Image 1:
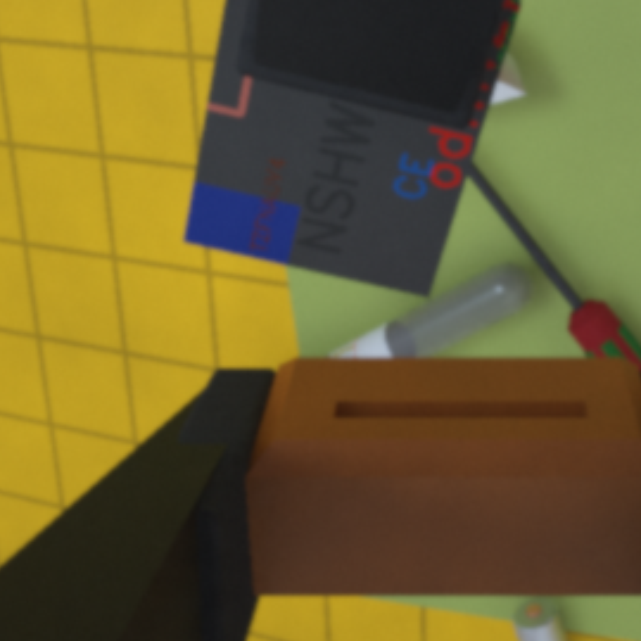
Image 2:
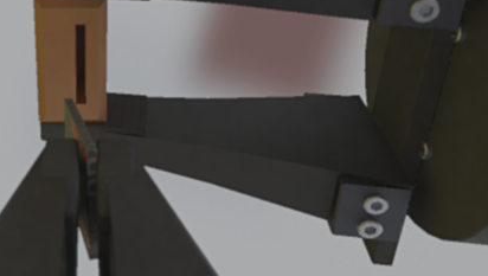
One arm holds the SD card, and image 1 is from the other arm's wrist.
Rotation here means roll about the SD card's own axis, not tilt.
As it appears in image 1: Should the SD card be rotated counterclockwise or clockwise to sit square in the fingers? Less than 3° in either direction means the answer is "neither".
neither
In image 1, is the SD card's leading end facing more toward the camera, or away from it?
Away
